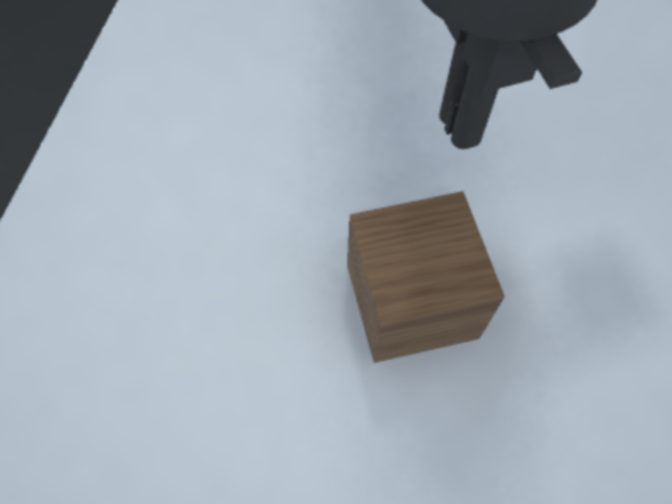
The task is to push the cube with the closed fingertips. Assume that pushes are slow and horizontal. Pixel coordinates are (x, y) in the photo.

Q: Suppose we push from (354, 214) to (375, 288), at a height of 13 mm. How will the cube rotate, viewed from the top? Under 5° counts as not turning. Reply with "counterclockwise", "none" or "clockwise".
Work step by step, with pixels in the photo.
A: In the photo, it goes mostly down.
The center of mass is at (417, 279). Projected to the push's height, it's at (414, 290).
The push's line passes left of the center of mass.
Pushing down, left of the center of mass, turns it counterclockwise.
Answer: counterclockwise
